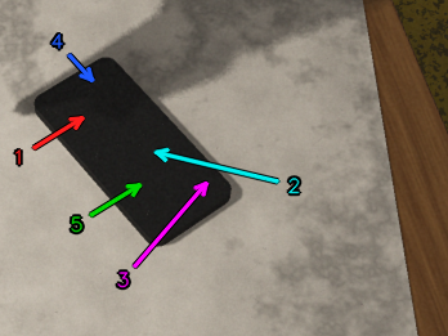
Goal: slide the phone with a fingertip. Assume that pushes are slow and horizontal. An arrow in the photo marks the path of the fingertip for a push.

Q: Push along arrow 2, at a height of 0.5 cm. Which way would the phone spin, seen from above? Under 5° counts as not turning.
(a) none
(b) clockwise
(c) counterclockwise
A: b
